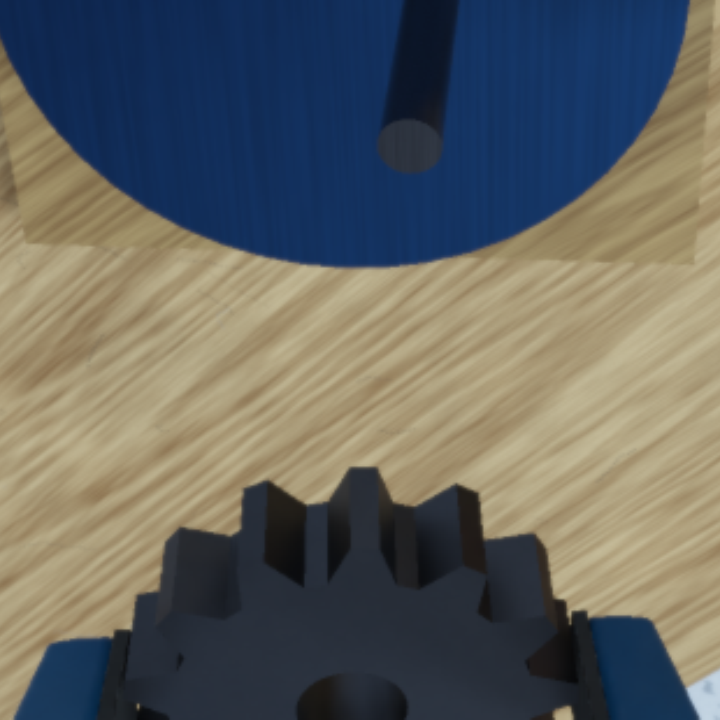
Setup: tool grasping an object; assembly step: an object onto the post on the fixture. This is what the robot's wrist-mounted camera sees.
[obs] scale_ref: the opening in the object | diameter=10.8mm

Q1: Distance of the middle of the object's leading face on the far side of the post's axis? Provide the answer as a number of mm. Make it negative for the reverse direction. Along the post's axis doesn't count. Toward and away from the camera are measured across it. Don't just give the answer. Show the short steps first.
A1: Leading end at (351, 624), post at (409, 146)
Gap along the axis ≈ 88.5 mm
Pushed straight on, it lands at (420, 134)
Its miss has a component of 13.5 px towards the camera
Scale that way ≈ 5.55 px/mm
Offset = 13.5 / 5.55 = 2.4 mm
So: -2.4

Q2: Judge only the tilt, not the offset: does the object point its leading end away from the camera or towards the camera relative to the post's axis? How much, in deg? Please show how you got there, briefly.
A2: If it were straight, the object would be seen about 51° from end-on
It's seen about 50° from end-on
Its rear end leans 51 - 50 = 1° towards the camera, so its leading end points away from the camera
So: 1° away

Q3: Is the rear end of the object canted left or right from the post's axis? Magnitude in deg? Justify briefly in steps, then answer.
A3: Leading end at (351, 624)
10 mm back along its center line: (352, 709)
If it were straight, that would be at (339, 709)
The difference has a component of 12.6 px right
At about 10.42 px/mm, that's 12.6 / 10.42 = 1.2 mm
Its rear end leans asin(1.2 / 10) = 7° that way, so its leading end points left
So: 7° right
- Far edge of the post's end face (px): (405, 173)
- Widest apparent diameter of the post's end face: 65 px
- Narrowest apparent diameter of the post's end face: 54 px
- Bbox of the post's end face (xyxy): [377, 119, 442, 173]
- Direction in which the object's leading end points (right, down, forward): [-0.05, -0.50, 0.86]
